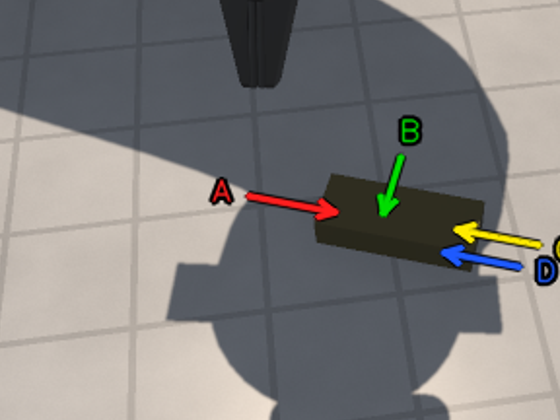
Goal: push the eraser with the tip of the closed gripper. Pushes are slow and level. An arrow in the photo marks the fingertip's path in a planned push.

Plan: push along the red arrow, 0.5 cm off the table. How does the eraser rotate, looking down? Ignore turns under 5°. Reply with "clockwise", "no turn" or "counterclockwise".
no turn
